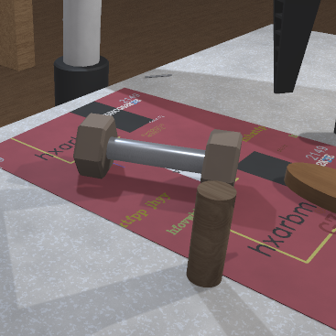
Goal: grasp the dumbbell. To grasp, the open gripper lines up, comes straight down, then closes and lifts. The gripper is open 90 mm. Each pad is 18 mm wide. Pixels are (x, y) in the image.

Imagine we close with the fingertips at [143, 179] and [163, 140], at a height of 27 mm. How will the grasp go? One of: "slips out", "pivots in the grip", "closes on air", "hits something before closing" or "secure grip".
secure grip
